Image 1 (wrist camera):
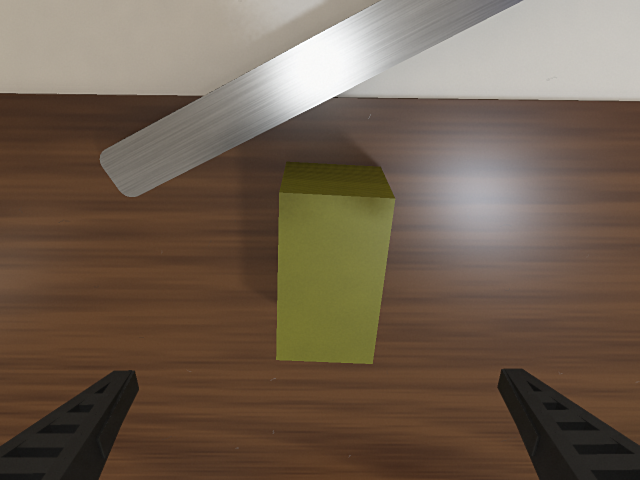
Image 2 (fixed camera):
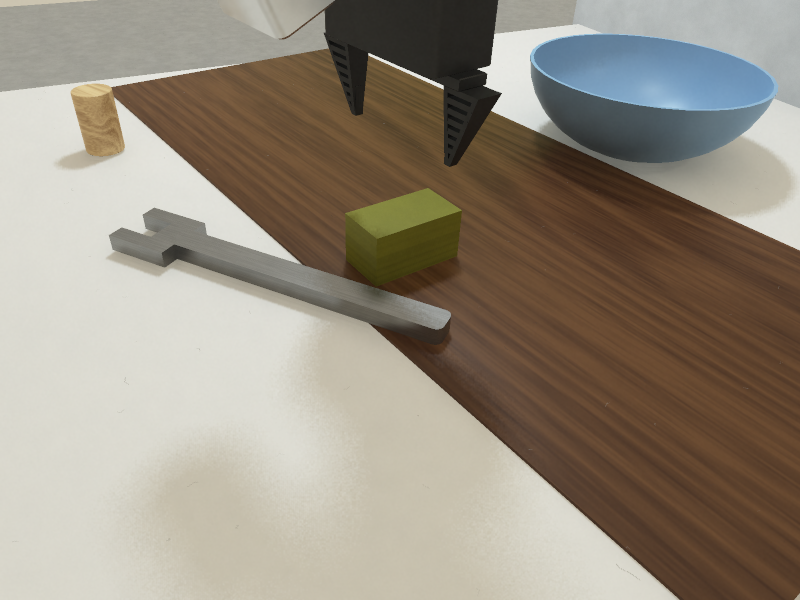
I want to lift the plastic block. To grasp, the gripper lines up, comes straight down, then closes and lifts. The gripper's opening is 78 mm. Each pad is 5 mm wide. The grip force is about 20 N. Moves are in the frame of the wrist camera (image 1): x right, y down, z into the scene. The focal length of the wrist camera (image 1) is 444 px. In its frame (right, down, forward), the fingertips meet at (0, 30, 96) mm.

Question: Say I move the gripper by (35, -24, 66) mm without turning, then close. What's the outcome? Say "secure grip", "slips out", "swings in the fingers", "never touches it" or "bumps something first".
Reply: bumps something first

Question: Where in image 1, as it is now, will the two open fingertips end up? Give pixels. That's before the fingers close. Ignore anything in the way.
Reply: (308, 255) and (522, 255)

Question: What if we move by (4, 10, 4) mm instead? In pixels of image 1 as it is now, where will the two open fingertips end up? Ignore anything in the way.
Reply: (163, 419) and (510, 417)

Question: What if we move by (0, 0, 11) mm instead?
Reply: (156, 365) and (480, 363)
